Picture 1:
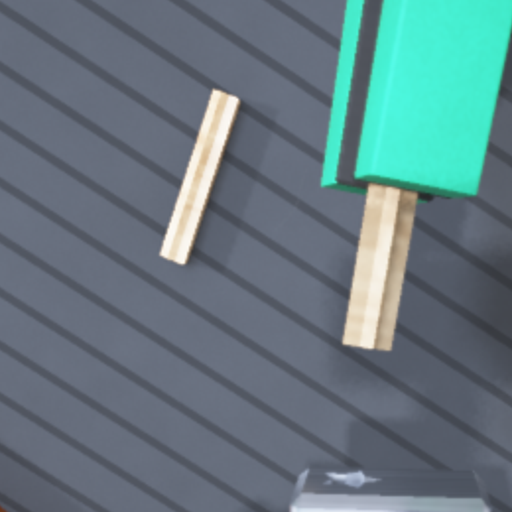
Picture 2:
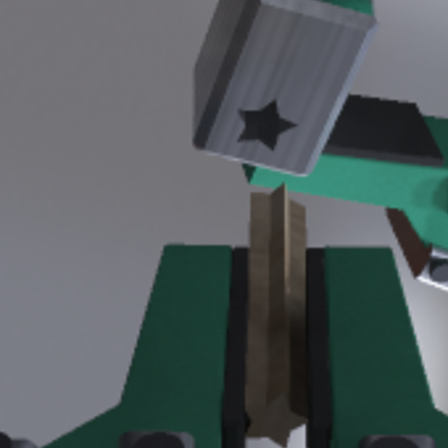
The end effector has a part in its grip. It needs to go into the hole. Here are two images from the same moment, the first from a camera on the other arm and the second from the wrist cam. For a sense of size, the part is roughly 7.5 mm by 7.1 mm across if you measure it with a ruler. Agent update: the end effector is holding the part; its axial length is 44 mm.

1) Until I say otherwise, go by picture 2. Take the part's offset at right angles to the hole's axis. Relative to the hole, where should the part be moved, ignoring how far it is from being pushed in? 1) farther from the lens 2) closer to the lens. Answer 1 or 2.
1
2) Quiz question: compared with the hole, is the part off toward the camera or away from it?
Toward it
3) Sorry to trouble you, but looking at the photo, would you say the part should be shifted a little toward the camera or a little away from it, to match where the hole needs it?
away
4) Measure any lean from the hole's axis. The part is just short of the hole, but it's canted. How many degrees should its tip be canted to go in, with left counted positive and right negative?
+2.2°
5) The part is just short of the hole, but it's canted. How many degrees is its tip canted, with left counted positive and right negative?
-2.2°
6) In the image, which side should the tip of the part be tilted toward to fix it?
Left
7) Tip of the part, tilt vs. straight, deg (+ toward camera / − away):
-9.9°
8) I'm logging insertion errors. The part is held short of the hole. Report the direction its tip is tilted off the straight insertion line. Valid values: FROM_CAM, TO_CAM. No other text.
FROM_CAM
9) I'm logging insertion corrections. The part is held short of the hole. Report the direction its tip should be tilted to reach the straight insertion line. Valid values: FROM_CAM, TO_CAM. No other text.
TO_CAM
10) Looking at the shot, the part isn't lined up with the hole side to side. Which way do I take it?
Left
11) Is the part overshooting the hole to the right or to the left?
right
